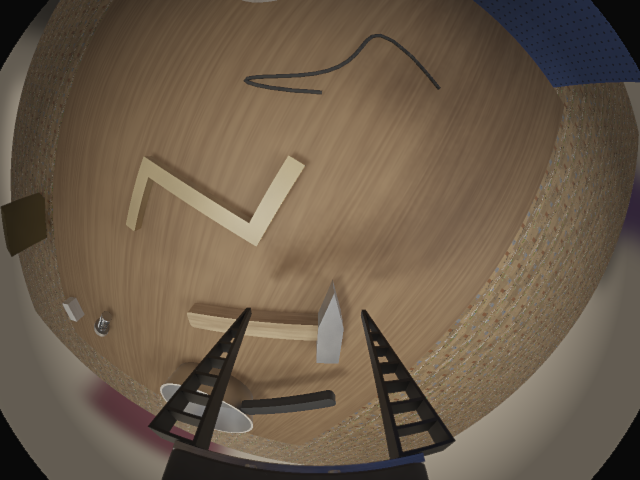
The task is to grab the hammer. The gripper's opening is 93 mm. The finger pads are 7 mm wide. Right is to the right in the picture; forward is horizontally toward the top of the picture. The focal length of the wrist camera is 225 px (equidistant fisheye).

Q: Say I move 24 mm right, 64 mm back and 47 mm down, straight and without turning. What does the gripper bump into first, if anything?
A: The hammer

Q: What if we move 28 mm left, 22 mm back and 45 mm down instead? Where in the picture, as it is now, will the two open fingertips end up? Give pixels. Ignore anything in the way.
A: (239, 300) and (325, 303)

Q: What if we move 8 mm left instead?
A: (242, 310) and (351, 313)

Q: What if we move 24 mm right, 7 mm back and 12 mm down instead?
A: (281, 309) and (384, 309)

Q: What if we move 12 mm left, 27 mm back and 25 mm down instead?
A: (250, 315) and (343, 318)

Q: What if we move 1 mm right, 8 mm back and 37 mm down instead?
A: (262, 294) and (355, 295)

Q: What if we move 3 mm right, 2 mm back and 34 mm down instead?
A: (263, 291) and (358, 292)

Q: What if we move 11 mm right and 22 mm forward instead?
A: (260, 289) and (377, 290)
